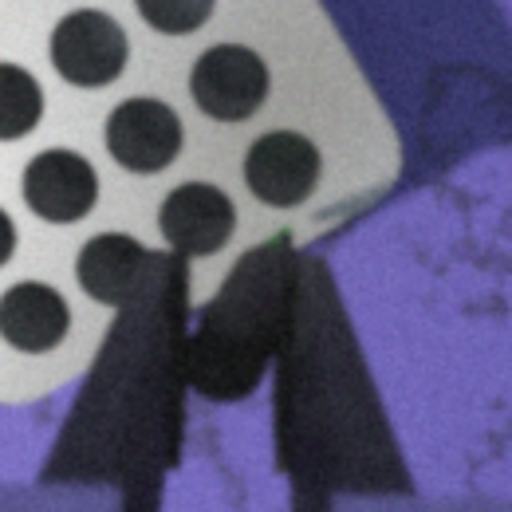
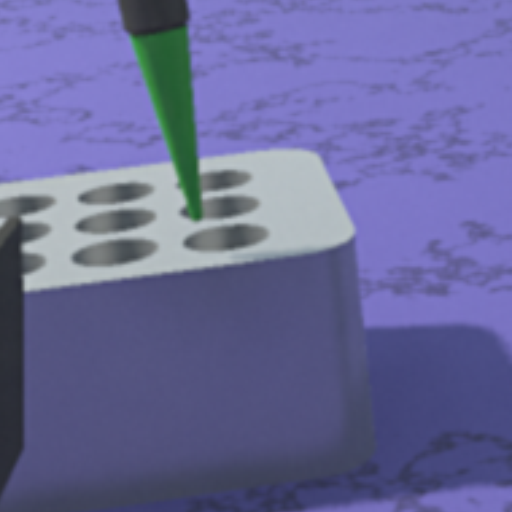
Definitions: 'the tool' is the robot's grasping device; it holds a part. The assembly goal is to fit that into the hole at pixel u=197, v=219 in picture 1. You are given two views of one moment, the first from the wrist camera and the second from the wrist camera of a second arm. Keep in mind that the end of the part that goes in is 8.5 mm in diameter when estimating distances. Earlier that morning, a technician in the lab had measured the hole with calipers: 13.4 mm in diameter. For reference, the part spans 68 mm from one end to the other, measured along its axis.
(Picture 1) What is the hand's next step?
Tilt the part's rear end 6° right, pivoting on its tip. Move the part 15.4 mm left. Then guide it straight in.
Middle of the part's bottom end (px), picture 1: [287, 230]
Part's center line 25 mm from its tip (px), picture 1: [268, 269]
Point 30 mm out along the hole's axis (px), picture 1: [180, 267]
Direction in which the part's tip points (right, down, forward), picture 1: [0.15, -0.20, 0.97]
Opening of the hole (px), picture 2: [115, 252]
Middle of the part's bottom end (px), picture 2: [197, 220]
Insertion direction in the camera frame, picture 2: [0.10, 0.96, 0.27]
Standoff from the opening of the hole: 5.7 mm
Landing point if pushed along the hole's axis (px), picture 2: [202, 257]
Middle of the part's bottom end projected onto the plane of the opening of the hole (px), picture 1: [288, 222]
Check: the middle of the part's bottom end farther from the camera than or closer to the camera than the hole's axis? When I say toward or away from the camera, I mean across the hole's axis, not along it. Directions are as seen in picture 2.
Closer
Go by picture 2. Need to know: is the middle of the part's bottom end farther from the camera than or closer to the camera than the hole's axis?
Closer
